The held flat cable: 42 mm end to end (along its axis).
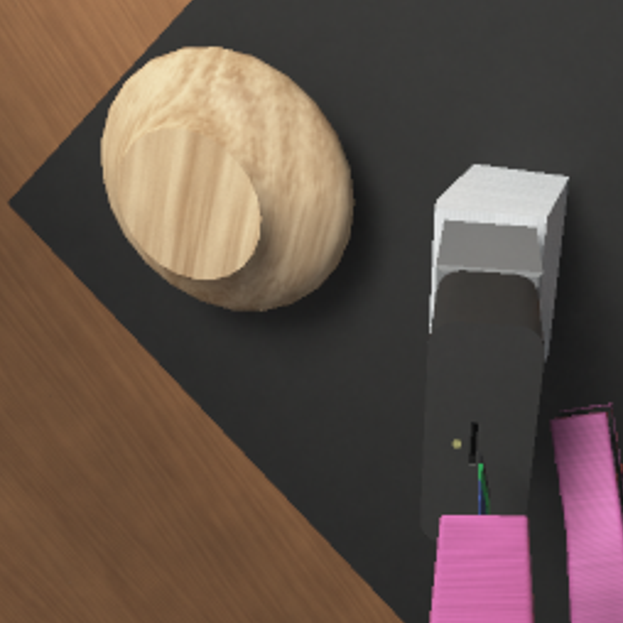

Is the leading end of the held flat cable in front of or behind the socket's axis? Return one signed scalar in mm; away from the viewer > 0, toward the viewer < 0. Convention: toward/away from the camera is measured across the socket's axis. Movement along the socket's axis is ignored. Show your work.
Leading end at (484, 471), socket at (474, 444)
Gap along the axis ≈ 10.5 mm
Pushed straight in, it lands at (485, 445)
Its miss has a component of 0.7 px away from the viewer
Scale that way ≈ 3.7 px/mm
Offset = 0.7 / 3.7 = 0.2 mm
=> +0.2
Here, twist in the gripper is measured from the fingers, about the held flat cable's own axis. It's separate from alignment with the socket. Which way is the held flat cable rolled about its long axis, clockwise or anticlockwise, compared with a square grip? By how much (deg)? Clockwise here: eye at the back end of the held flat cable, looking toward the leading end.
10 deg anticlockwise
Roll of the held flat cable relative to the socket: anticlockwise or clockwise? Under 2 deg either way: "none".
Anticlockwise
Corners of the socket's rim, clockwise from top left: (472, 423), (478, 423), (475, 464), (469, 464)
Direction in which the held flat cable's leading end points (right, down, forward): [-0.02, -0.46, 0.89]
